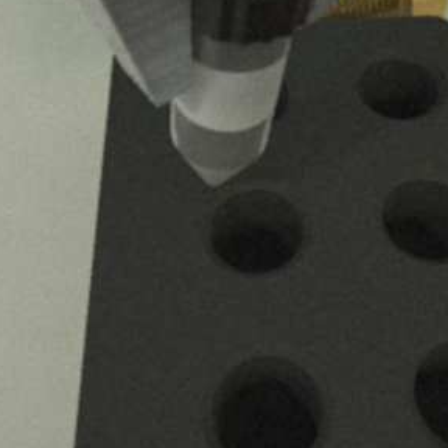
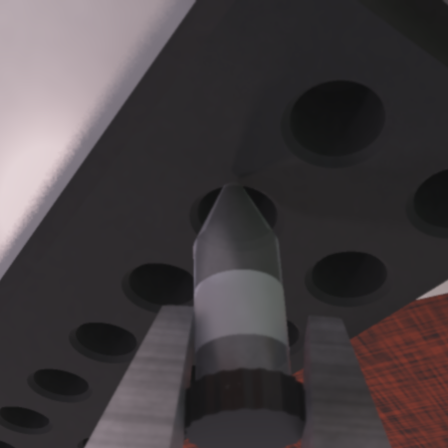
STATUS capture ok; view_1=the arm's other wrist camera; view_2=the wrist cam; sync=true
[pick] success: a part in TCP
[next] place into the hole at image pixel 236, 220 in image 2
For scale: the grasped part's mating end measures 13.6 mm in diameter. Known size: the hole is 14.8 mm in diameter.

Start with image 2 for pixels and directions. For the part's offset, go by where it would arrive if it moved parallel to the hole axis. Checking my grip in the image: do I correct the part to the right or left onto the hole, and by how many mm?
Right, 1.3 mm

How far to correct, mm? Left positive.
-1.3 mm
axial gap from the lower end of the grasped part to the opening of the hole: 2.3 mm
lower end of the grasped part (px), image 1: [214, 176]
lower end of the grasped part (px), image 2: [232, 188]

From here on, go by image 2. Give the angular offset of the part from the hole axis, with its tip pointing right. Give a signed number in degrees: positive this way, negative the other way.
-7.2
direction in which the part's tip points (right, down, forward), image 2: [-0.02, -0.84, 0.54]
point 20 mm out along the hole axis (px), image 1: [251, 150]
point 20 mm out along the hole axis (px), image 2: [227, 307]
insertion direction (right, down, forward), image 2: [0.11, -0.78, 0.61]
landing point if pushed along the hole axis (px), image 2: [233, 179]

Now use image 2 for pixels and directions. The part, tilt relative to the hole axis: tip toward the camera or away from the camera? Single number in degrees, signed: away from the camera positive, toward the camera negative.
-5.0
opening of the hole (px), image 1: [256, 225]
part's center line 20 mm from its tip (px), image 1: [224, 95]
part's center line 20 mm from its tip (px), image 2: [238, 287]

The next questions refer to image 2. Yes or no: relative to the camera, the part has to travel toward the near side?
No
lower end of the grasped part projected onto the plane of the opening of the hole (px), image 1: [215, 184]

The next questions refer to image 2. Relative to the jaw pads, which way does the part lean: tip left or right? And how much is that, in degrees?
6.7° left
